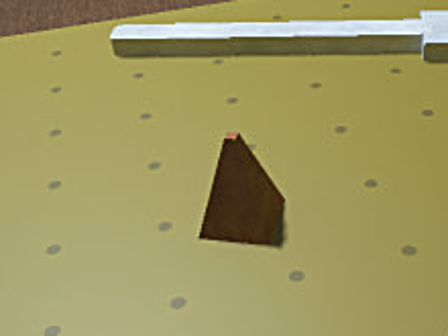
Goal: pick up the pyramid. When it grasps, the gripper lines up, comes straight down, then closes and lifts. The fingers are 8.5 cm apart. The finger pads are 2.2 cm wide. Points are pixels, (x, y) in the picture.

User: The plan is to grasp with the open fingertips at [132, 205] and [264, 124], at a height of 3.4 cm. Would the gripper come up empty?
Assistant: Yes.
